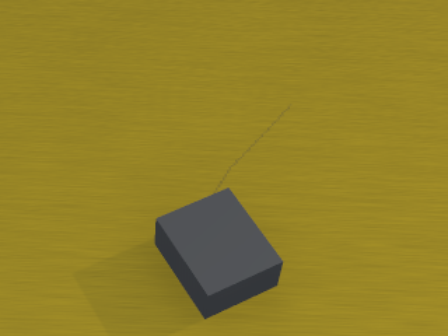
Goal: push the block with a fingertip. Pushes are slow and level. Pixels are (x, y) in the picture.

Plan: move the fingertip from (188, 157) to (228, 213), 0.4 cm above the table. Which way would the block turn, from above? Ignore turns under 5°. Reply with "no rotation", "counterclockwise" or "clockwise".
clockwise
